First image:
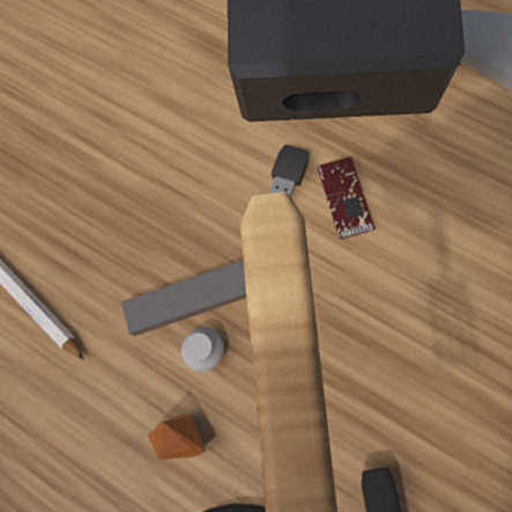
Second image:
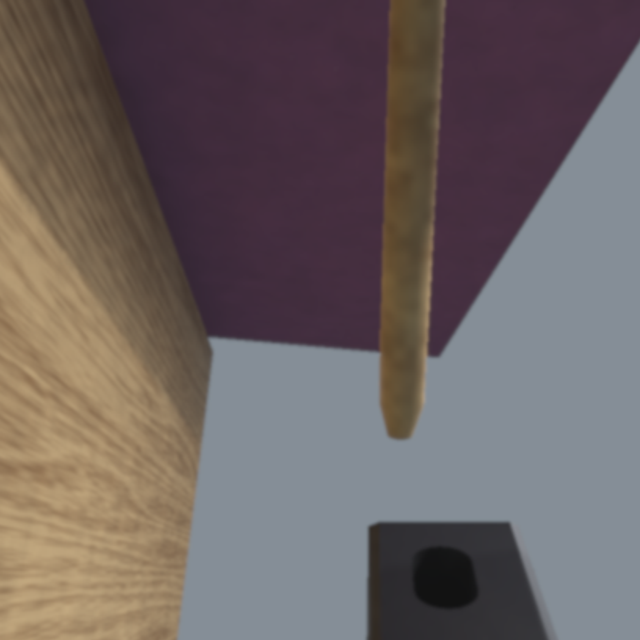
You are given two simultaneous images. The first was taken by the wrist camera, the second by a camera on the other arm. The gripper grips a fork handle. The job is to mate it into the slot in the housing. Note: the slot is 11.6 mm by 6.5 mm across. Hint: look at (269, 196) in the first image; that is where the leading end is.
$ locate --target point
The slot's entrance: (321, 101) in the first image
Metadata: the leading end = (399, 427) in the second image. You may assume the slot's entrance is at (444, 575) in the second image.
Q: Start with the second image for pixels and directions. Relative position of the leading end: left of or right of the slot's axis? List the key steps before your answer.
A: Leading end at (399, 427), slot at (444, 575)
Gap along the axis ≈ 12.9 mm
Pushed straight in, it lands at (398, 535)
Its miss has a component of 46.6 px left
Scale that way ≈ 9.38 px/mm
Offset = 46.6 / 9.38 = 5.0 mm
Final answer: left

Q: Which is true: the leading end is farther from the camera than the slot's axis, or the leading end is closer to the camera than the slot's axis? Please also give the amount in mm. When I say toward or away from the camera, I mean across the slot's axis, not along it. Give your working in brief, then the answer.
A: The second image: leading end at (399, 427), slot at (444, 575)
The first image: leading end at (269, 196), slot at (321, 101)
Let g be the gap along the axis, d the offset away from the second image's camera, and s the offset to the right in the second image
s ≈ -5.0 mm
In the second image it looks 15.0 mm out along the axis: 0.85 g + 0.53 d + 0.02 s = 15.0
In the first image it looks -8.4 mm across the axis (right is positive): -0.99 d + 0.11 s = -8.4
Solving: g = 12.8 mm, d = 7.9 mm
Final answer: 7.9 mm farther

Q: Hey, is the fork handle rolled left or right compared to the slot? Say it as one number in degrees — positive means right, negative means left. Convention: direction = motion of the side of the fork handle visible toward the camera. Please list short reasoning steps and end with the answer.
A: Across its leading end, its midline runs from (386, 427) to (412, 427)
Matched to the slot, that would run from (386, 427) to (412, 427)
So it's rolled about 0°
Final answer: 0

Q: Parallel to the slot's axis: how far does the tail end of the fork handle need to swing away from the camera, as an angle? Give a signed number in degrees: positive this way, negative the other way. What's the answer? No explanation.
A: 4
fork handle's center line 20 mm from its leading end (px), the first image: (283, 329)
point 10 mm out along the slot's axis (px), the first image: (324, 166)
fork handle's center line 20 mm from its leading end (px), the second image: (406, 244)
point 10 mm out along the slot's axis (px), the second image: (446, 486)
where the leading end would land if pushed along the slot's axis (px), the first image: (268, 115)
